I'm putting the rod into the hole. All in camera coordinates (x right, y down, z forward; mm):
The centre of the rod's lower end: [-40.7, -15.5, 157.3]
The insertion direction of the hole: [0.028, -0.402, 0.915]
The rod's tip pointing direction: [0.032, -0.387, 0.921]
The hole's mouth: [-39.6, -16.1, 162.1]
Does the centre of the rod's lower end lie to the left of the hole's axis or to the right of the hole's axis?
Left
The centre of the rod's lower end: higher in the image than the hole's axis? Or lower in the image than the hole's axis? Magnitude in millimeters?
Higher, 1 mm
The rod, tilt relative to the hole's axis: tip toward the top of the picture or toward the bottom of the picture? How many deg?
Down, 1 degree
